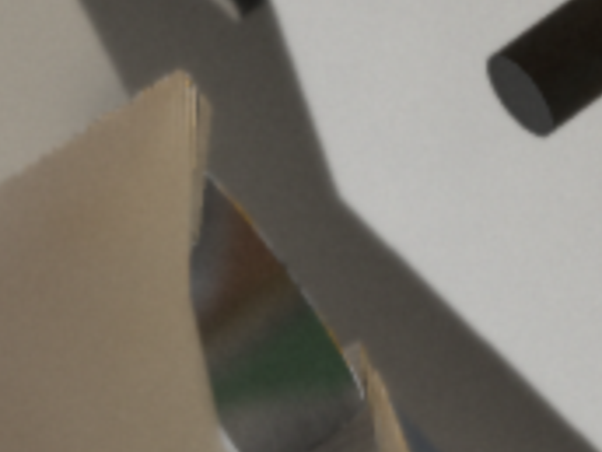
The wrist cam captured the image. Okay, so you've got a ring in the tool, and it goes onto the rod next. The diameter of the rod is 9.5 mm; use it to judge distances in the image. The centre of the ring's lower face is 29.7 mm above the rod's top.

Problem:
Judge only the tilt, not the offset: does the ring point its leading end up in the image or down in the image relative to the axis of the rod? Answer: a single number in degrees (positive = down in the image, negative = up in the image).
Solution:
0

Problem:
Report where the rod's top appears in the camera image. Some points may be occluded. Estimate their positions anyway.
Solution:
(518, 96)

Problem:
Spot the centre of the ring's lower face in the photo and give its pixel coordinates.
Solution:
(270, 283)

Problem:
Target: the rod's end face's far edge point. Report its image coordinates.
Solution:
(503, 107)

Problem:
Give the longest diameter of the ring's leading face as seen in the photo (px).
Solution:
315

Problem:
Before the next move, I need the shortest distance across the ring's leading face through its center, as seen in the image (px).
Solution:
44

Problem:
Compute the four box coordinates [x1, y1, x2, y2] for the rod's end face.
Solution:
[485, 54, 552, 137]

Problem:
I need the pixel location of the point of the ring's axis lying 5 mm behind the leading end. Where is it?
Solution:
(227, 315)

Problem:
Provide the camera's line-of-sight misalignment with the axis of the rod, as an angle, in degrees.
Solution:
68

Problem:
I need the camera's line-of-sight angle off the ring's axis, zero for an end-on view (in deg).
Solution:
82

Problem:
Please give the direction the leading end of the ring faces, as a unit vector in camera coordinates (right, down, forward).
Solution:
[0.81, -0.58, 0.10]

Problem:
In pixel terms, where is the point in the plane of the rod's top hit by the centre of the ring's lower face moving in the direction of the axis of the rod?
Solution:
(517, 103)

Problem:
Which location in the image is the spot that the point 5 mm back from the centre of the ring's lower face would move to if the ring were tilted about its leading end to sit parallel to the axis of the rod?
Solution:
(227, 315)

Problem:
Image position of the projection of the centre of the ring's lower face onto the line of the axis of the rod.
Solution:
(268, 278)

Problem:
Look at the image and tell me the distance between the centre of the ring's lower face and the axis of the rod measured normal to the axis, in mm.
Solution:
1
